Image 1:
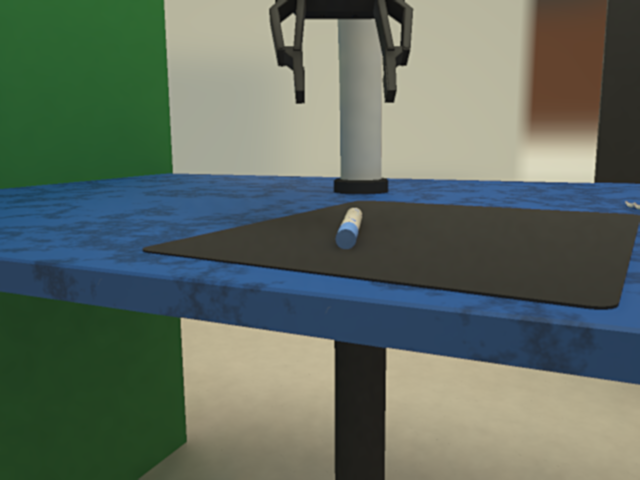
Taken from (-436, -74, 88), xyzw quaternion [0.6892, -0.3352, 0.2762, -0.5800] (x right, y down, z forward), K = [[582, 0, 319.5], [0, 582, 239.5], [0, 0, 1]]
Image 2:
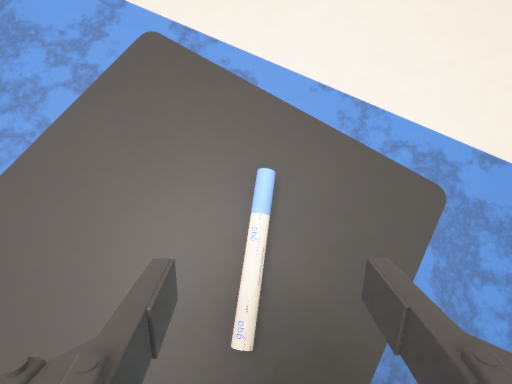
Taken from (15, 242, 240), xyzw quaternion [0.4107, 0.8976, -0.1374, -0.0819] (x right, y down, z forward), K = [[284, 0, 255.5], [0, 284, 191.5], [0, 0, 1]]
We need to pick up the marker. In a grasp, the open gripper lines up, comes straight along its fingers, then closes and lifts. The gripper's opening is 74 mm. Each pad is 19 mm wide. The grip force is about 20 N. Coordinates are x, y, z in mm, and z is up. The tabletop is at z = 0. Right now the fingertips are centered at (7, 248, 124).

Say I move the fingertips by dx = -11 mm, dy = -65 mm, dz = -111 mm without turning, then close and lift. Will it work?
No.

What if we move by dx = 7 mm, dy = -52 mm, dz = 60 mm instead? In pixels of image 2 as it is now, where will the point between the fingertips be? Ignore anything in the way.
(91, 139)

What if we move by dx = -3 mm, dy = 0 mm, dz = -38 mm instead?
(269, 275)

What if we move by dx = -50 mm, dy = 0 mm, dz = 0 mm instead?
(343, 188)

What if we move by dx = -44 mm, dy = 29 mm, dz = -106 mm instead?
(325, 262)
